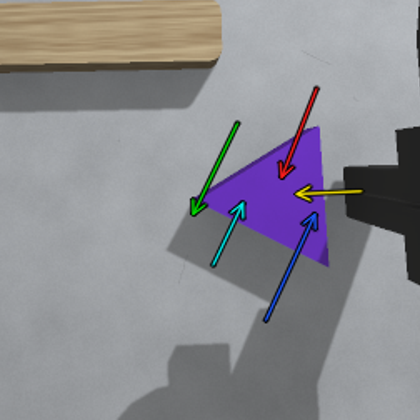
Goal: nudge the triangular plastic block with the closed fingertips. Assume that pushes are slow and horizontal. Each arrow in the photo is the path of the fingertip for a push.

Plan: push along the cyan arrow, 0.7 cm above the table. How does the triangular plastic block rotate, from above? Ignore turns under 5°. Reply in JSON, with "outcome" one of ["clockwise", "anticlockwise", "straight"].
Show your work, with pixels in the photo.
The push goes from (213, 265) to (242, 203).
In the photo, it goes mostly up.
The center of mass is at (276, 195).
The push's line passes left of the center of mass.
Pushing up, left of the center of mass, turns it clockwise.
Answer: {"outcome": "clockwise"}
